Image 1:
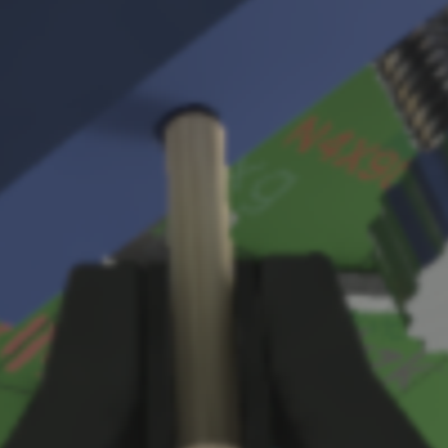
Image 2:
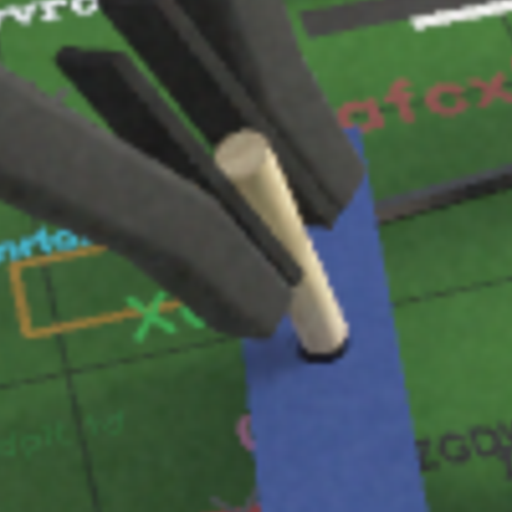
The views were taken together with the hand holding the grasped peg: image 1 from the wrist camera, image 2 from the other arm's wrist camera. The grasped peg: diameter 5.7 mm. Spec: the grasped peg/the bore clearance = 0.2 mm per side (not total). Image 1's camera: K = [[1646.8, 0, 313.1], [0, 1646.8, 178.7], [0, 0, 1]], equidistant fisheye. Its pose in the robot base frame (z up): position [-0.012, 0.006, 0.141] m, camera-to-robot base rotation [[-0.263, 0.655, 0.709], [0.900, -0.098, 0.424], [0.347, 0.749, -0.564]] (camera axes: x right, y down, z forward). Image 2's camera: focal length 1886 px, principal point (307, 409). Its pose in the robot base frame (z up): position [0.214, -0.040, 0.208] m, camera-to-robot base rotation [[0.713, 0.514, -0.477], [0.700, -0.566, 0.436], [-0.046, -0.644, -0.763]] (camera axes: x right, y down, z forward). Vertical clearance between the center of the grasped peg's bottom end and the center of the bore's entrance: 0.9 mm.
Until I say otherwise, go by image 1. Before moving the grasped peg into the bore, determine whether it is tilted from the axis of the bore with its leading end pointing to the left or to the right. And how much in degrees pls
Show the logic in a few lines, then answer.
Leading end at (194, 133)
30 mm back along its center line: (206, 389)
If it were straight, that would be at (298, 383)
The difference has a component of 87.0 px to the left
At about 11.41 px/mm, that's 87.0 / 11.41 = 7.6 mm
Its tail end leans asin(7.6 / 30) = 15° that way, so its leading end points to the right
Final answer: 15° right

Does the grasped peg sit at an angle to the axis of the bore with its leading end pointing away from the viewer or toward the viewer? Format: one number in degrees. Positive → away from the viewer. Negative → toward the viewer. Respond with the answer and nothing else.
7

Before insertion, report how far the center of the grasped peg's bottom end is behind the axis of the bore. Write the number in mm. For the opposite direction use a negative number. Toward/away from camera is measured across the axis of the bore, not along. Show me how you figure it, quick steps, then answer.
Image 1: leading end at (194, 133), bore at (185, 128)
Image 2: leading end at (322, 332), bore at (320, 342)
Let g be the gap along the axis, d the offset away from image 1's camera, and s the offset to the right in image 1
s ≈ 0.7 mm
In image 1 it looks 0.8 mm out along the axis: 0.79 g + 0.61 d = 0.8
In image 2 it looks 0.4 mm across the axis (right is positive): 0.94 d + 0.34 s = 0.4
Solving: g = 0.9 mm, d = 0.2 mm
Final answer: 0.2
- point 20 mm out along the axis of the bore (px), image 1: (251, 288)
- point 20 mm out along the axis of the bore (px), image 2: (313, 221)
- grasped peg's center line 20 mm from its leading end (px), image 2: (283, 243)
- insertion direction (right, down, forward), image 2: [0.05, 0.64, 0.76]
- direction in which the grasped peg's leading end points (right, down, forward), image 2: [0.23, 0.45, 0.86]
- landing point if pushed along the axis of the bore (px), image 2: (323, 338)
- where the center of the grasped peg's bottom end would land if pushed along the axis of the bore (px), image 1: (191, 127)
